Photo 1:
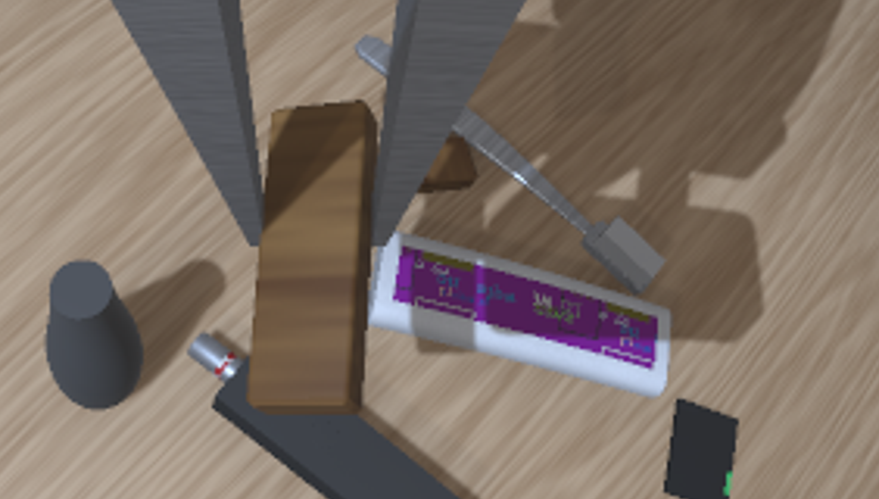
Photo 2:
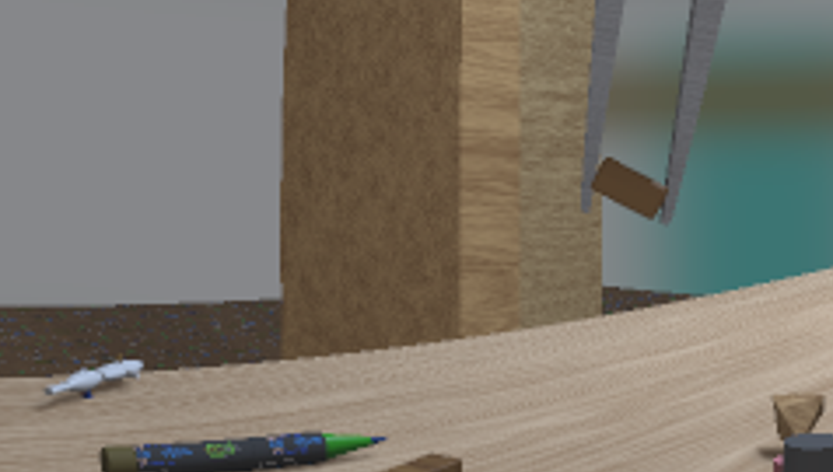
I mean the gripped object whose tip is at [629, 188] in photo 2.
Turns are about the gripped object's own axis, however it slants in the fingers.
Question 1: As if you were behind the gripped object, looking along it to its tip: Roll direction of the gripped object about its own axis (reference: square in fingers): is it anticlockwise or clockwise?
anticlockwise
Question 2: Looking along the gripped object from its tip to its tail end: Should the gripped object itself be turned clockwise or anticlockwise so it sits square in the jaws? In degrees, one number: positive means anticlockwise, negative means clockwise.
19
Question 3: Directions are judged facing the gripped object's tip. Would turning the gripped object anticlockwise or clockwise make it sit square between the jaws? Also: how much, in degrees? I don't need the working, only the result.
19° anticlockwise
